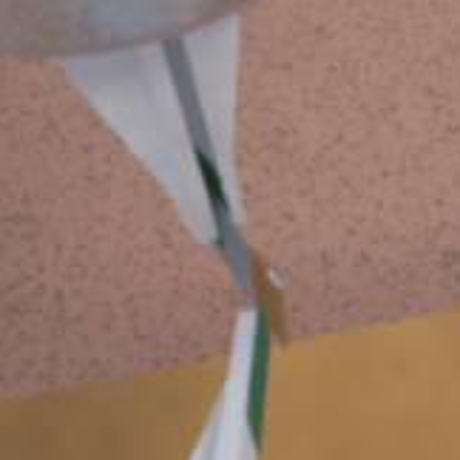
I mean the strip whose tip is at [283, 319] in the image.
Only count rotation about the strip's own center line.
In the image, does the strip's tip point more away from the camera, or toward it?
Toward
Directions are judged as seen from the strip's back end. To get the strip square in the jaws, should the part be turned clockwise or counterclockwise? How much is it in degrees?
7° clockwise
